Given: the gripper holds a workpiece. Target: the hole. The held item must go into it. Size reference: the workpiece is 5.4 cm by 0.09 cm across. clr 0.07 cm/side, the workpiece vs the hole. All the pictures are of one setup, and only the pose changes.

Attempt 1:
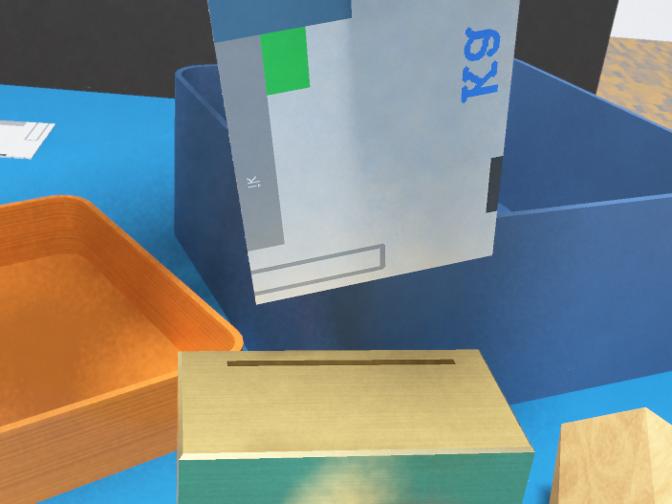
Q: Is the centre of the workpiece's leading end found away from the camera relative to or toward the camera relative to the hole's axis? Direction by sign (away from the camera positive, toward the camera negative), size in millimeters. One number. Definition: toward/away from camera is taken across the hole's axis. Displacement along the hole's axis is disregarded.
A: -3
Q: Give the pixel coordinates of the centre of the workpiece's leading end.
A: (375, 278)
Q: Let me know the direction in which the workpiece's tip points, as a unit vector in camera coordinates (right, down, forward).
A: [0.08, 0.70, 0.71]

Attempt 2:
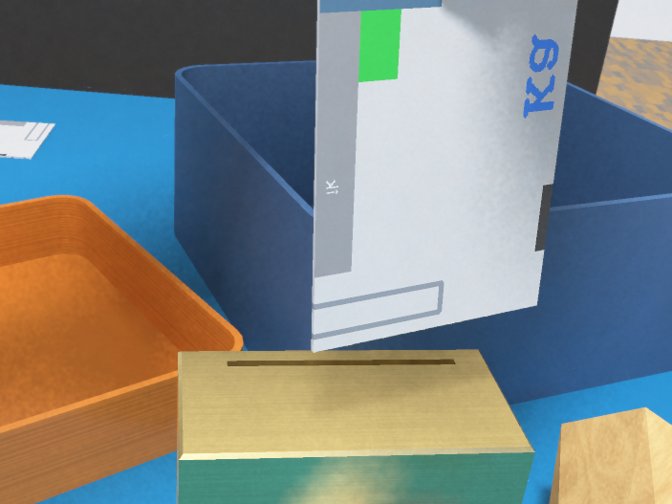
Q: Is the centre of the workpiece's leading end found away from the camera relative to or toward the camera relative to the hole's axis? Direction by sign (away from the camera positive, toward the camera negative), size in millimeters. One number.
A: -17
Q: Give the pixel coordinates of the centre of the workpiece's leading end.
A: (429, 327)
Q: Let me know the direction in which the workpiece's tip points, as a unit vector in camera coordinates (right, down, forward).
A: [-0.01, 0.91, 0.41]

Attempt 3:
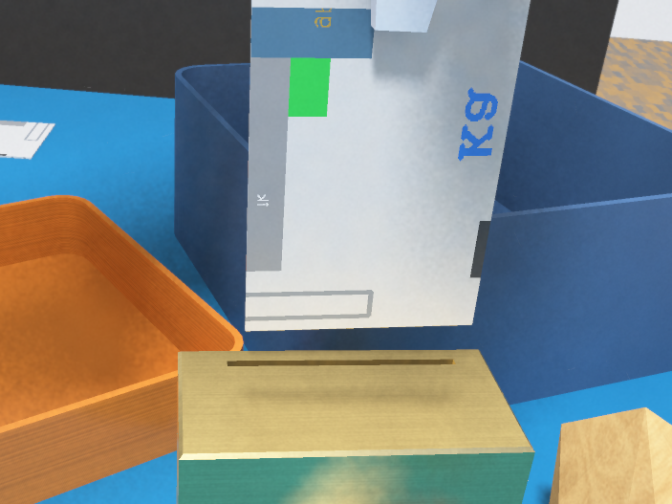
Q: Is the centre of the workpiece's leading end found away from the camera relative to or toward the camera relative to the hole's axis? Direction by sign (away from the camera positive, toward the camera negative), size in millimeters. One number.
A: 1
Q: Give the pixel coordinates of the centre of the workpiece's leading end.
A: (359, 327)
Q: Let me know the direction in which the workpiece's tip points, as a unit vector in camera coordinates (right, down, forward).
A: [-0.04, 0.86, 0.52]

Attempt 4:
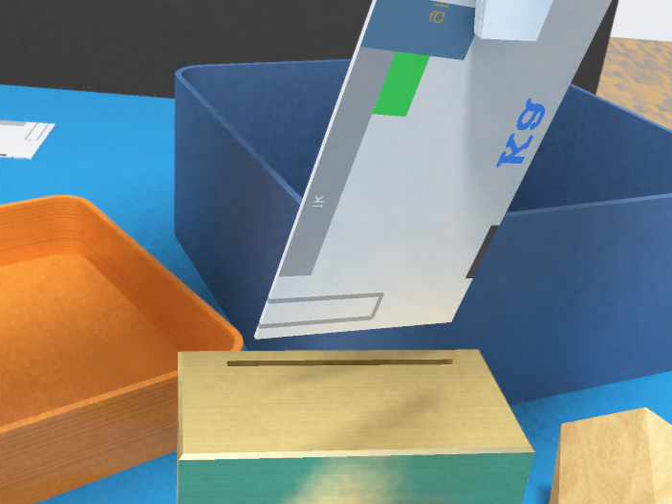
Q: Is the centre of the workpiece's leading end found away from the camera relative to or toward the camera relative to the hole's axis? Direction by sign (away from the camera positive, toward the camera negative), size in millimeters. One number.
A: -9
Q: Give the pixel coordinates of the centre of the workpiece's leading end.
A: (359, 329)
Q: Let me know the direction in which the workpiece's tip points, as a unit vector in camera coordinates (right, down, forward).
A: [-0.29, 0.80, 0.52]

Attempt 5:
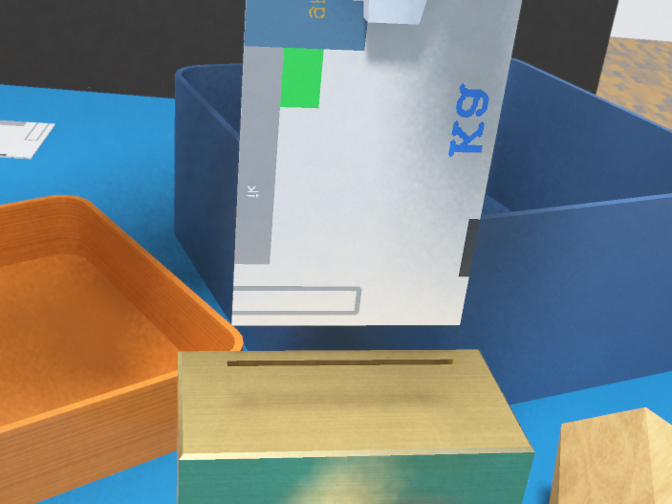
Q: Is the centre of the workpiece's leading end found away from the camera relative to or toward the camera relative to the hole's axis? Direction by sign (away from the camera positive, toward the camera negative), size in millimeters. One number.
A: 0
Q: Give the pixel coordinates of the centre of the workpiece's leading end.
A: (347, 324)
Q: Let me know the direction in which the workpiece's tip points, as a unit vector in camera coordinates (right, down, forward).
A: [-0.07, 0.87, 0.49]

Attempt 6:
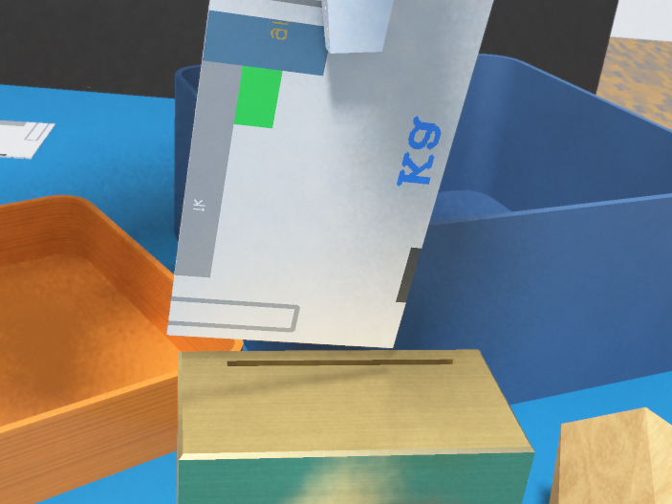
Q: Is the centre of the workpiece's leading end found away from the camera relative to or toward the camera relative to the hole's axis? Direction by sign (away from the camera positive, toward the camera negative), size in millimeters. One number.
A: -3
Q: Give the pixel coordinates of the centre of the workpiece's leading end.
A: (282, 341)
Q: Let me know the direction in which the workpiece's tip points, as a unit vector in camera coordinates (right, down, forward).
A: [-0.18, 0.85, 0.50]

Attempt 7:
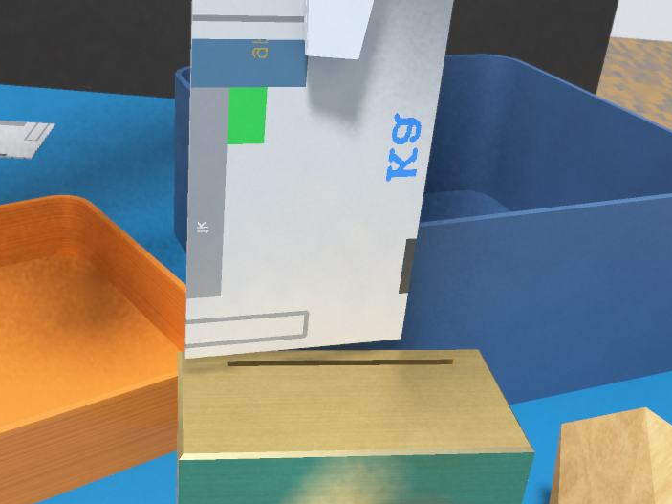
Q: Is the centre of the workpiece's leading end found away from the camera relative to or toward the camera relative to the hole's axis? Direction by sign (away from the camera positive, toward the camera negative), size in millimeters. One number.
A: 2
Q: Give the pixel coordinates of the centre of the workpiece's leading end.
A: (296, 347)
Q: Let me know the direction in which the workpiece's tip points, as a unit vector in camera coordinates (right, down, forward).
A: [-0.07, 0.88, 0.47]
